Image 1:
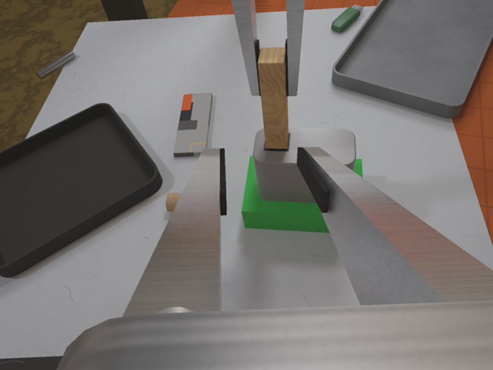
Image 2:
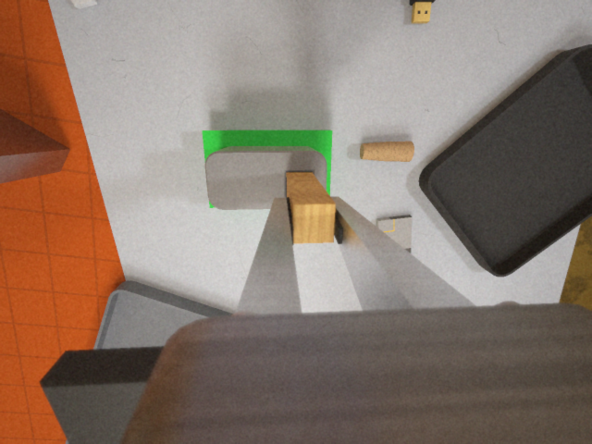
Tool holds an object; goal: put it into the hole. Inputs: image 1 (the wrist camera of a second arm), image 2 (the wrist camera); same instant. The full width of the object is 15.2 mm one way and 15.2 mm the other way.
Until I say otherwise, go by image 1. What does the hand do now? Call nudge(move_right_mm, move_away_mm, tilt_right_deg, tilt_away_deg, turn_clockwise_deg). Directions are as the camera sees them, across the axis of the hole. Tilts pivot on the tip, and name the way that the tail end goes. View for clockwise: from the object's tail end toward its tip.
nudge(-0.2, 0.3, 0, 0, 0)
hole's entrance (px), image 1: (277, 141)
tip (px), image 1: (277, 140)
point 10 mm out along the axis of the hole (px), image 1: (276, 132)
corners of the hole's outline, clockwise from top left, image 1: (267, 133), (288, 133), (287, 150), (265, 149)
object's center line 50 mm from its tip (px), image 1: (274, 86)
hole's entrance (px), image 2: (299, 185)
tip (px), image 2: (299, 185)
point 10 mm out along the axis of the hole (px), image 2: (300, 188)
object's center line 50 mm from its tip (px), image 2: (307, 207)
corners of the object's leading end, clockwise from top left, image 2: (286, 172), (312, 172), (311, 197), (286, 197)
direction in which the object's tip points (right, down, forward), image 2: [-0.06, -0.32, 0.94]
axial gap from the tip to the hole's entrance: 1.2 mm
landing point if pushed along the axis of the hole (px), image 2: (299, 184)
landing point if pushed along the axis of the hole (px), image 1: (277, 142)
